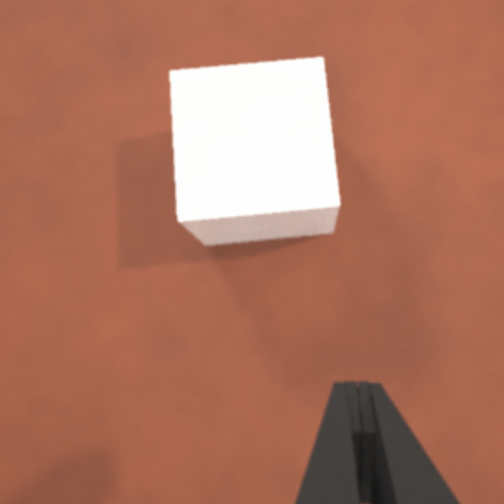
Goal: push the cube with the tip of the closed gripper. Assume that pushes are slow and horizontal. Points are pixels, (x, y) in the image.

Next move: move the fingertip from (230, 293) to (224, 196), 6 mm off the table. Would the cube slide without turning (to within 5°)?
No.
